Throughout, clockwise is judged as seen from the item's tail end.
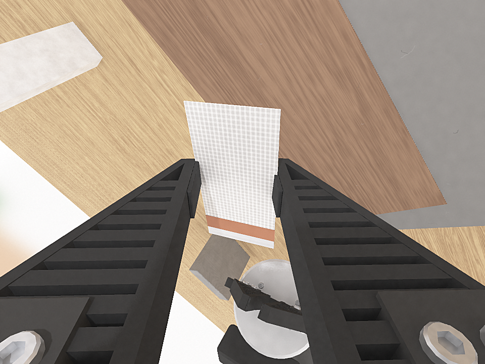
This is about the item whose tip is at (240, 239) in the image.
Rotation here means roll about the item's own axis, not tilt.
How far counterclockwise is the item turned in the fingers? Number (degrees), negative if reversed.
-20
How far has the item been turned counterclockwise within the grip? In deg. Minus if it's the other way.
-20
